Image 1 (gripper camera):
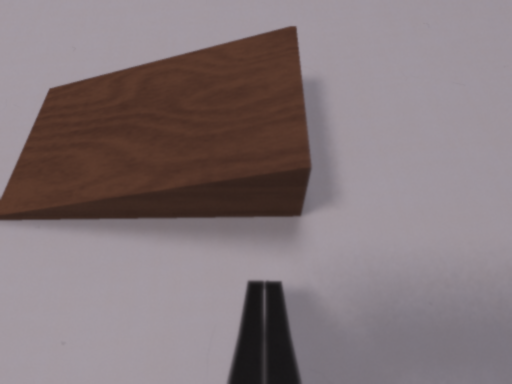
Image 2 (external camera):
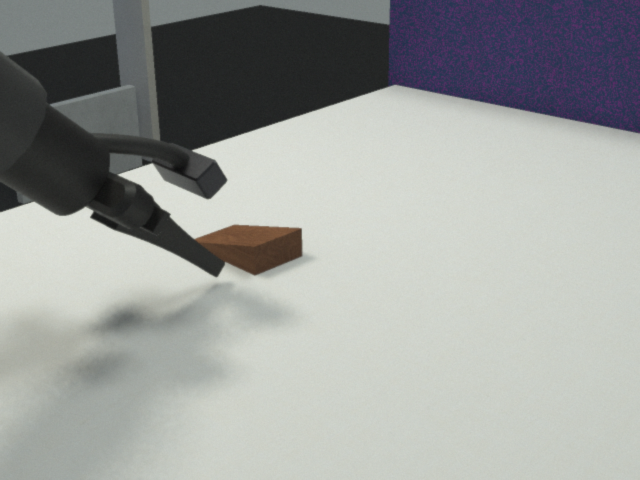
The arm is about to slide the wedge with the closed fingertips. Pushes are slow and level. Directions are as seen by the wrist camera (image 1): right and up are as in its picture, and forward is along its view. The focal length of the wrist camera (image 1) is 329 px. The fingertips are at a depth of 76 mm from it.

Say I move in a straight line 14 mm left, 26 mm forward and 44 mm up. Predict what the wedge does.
It slides, and turns counterclockwise by about 10° (seen from above).
